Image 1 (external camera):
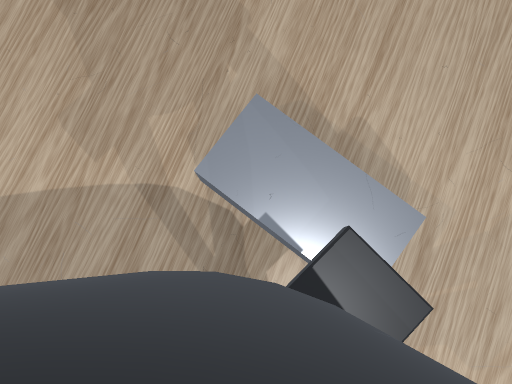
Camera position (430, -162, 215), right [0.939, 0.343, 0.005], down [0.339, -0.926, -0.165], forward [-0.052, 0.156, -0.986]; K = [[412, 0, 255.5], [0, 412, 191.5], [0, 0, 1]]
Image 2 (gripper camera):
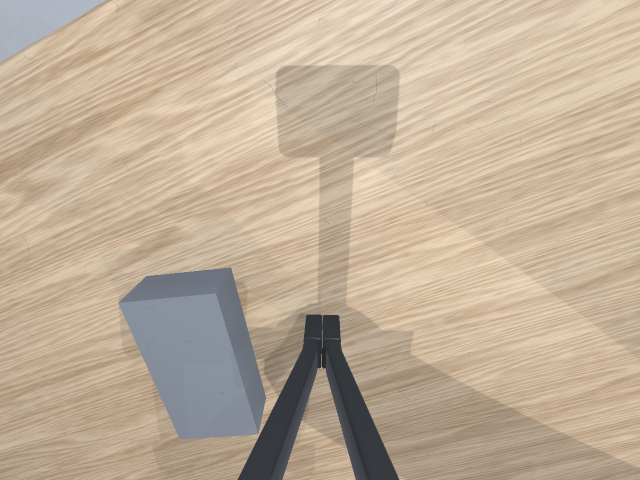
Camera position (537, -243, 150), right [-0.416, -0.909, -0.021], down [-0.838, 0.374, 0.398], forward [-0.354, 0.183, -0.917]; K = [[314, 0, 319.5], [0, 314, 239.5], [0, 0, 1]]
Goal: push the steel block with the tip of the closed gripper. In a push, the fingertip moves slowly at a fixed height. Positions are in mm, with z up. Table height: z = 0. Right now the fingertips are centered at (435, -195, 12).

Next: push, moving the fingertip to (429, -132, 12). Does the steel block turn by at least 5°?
Yes

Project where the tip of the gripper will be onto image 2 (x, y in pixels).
(227, 371)
